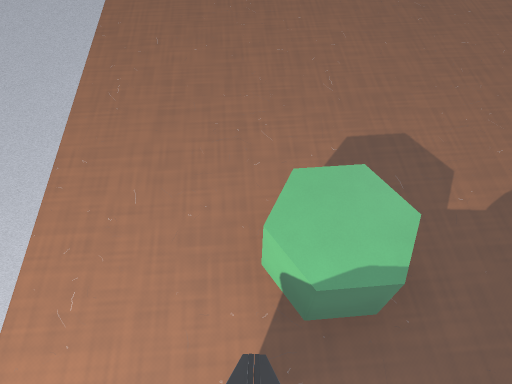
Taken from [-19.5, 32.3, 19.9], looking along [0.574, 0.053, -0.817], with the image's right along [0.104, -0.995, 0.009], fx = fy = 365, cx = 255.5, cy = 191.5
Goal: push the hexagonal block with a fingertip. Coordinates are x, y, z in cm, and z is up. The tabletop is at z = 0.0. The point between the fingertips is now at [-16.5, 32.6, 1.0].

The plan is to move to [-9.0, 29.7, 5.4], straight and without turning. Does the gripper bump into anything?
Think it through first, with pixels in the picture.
Path of the gripper's tip: [253, 370] to [329, 193]
Height above the table: 1.0 cm to 5.4 cm
After 3.9 cm, a finger hits the hexagonal block at [298, 277].
Answer: Yes
